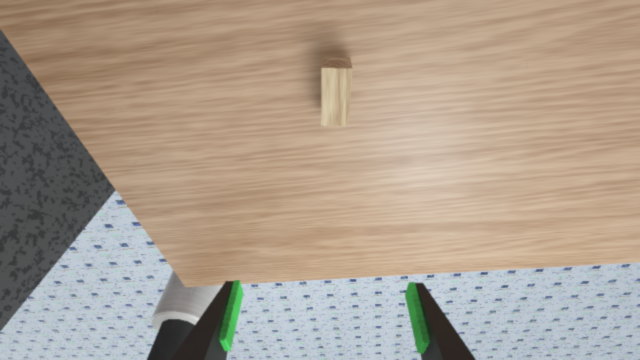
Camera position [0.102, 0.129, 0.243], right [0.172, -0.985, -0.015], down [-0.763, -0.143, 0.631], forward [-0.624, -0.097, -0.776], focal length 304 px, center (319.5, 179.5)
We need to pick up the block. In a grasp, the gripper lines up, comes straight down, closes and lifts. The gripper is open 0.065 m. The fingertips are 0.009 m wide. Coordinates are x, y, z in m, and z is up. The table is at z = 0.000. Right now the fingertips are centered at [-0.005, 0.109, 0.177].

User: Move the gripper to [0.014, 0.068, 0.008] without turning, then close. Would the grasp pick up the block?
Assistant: No
